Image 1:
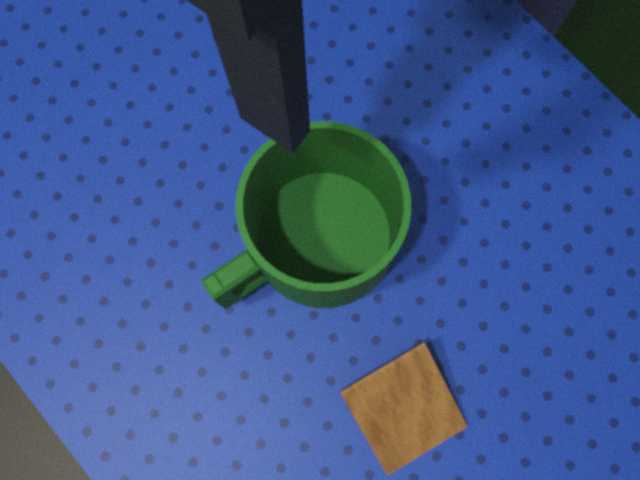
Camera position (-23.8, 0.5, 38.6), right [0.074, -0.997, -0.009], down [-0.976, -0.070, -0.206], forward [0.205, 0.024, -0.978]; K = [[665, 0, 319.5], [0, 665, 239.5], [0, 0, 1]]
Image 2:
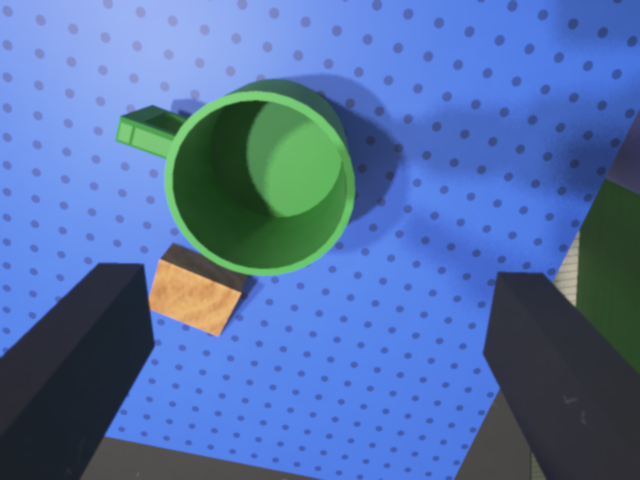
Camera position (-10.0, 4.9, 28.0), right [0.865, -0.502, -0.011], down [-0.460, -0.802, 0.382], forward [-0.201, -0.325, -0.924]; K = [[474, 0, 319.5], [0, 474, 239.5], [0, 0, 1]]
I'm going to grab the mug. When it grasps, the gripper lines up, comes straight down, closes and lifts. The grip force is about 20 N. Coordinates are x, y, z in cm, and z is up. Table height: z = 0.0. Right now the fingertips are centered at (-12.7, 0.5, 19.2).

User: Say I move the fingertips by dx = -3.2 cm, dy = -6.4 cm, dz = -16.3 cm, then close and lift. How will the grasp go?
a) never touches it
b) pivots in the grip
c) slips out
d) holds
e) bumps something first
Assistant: a

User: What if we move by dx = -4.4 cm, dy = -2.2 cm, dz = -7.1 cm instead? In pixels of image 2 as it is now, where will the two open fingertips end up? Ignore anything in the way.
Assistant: (158, 303) and (345, 307)

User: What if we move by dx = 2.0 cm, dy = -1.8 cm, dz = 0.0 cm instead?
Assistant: (273, 329) and (605, 337)

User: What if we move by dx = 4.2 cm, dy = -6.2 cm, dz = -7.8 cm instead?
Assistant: (403, 277) and (589, 282)

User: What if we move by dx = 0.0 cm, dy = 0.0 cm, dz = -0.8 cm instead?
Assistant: (162, 288) and (478, 295)
